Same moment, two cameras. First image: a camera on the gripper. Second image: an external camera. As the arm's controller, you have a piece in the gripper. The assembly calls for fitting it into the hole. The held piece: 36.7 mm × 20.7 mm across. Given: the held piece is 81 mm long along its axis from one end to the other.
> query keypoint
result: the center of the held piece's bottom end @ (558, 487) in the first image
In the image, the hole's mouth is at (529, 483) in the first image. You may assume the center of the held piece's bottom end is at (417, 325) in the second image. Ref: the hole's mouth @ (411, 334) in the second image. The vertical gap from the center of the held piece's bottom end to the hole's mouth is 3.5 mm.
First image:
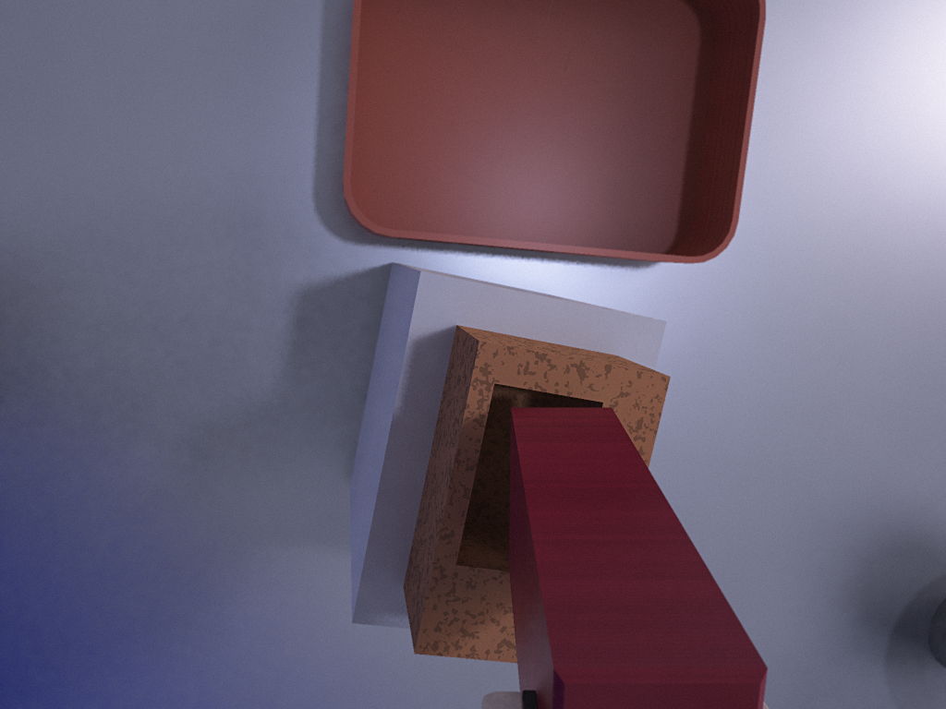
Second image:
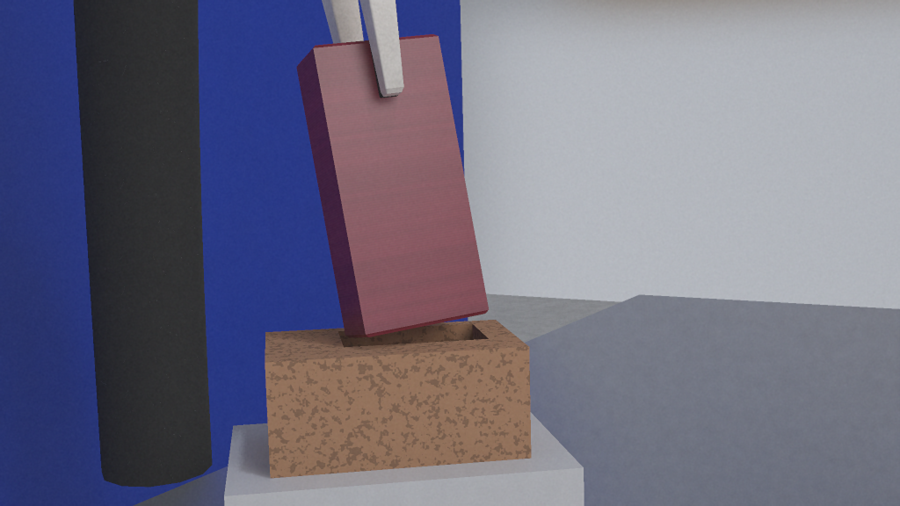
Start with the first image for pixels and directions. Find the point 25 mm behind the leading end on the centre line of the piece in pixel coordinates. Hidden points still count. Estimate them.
(574, 547)
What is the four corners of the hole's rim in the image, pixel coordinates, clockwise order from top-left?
(494, 383), (603, 402), (562, 577), (456, 565)
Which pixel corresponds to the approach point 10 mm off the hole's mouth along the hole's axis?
(542, 499)
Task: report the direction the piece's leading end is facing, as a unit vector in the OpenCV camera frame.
[0.00, -0.25, 0.97]
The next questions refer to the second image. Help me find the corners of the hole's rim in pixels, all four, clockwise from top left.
(338, 331), (472, 323), (488, 338), (343, 347)
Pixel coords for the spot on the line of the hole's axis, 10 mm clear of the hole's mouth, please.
(410, 300)
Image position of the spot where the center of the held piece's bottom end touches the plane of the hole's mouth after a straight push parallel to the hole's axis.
(417, 338)
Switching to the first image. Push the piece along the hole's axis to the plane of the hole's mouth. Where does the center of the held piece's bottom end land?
(553, 482)
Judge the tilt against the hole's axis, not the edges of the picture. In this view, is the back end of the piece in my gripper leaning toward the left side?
Yes
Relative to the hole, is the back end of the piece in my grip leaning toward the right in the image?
No
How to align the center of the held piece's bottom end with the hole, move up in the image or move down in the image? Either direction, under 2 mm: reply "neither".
neither
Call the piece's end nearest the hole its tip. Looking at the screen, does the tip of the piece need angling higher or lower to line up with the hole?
Lower
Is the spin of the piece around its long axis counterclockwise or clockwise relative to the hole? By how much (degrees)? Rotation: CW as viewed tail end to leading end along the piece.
12 degrees counterclockwise
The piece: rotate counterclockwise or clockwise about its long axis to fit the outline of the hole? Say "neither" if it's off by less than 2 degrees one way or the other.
clockwise
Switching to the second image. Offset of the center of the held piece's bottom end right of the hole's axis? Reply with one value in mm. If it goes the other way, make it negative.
1.7
